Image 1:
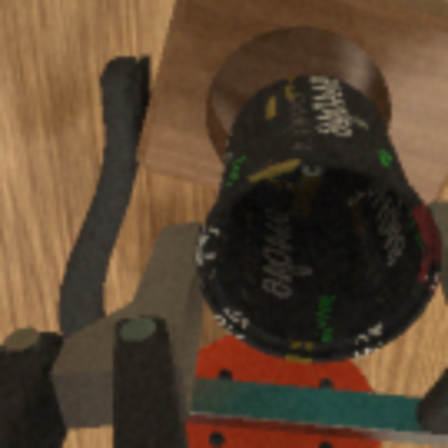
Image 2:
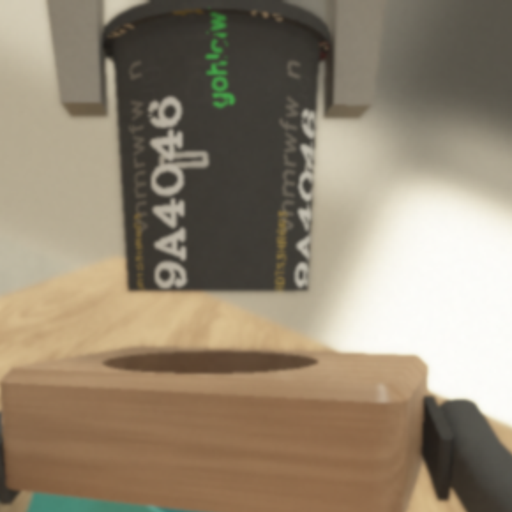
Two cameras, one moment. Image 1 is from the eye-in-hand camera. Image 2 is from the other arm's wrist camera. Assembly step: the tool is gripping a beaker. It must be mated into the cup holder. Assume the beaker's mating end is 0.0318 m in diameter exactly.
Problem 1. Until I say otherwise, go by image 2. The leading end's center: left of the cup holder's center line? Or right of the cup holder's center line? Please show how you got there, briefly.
Leading end at (218, 291), cup holder at (210, 360)
Gap along the axis ≈ 12.4 mm
Pushed straight in, it lands at (218, 361)
Its miss has a component of 7.9 px right
Scale that way ≈ 5.52 px/mm
Offset = 7.9 / 5.52 = 1.4 mm
Answer: right
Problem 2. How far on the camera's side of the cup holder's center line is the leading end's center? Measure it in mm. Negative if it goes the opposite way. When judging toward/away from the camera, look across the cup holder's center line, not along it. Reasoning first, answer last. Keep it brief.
Image 2: leading end at (218, 291), cup holder at (210, 360)
Image 1: leading end at (307, 150), cup holder at (298, 116)
Let g be the gap along the axis, d the offset away from image 2's camera, and s the offset to the right in image 2
s ≈ 1.4 mm
In image 2 it looks 12.1 mm out along the axis: 0.99 g + 0.11 d = 12.1
In image 1 it looks 6.8 mm out along the axis: 0.4 g - 0.92 d = 6.8
Solving: g = 12.4 mm, d = -2.0 mm
Answer: 2.0
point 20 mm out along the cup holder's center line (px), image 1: (301, 158)
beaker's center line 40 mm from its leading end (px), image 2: (216, 44)
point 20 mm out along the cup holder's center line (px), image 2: (209, 247)
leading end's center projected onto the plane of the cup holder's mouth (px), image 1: (305, 124)
